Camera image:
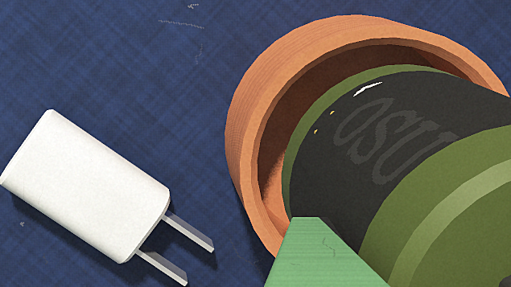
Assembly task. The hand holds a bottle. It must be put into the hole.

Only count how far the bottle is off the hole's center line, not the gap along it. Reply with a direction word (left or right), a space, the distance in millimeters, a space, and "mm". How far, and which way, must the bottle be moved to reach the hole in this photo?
right 1 mm
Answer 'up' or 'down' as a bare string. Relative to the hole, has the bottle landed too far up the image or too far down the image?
up
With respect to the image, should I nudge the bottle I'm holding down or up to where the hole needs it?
down
